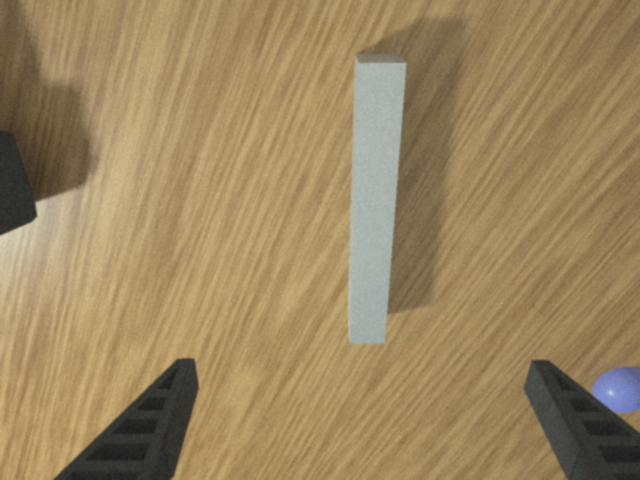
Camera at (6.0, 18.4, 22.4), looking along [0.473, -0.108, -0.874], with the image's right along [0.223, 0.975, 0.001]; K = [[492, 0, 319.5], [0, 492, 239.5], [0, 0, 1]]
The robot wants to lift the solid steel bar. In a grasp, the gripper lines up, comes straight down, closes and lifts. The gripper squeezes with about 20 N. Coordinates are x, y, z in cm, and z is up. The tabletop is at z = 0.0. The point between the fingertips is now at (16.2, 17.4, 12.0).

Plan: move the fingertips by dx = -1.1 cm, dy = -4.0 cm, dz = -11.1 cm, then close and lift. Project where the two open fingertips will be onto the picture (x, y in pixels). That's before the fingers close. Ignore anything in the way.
(161, 204) and (357, 205)

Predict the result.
A finger hits the solid steel bar on the way in.
